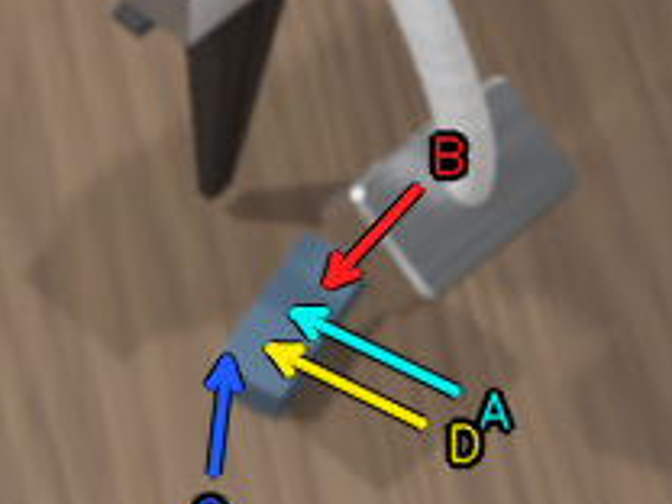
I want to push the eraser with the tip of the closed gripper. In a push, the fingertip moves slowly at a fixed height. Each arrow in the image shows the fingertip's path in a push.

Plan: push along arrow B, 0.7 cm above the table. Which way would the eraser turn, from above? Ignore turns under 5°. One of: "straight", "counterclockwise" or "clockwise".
straight
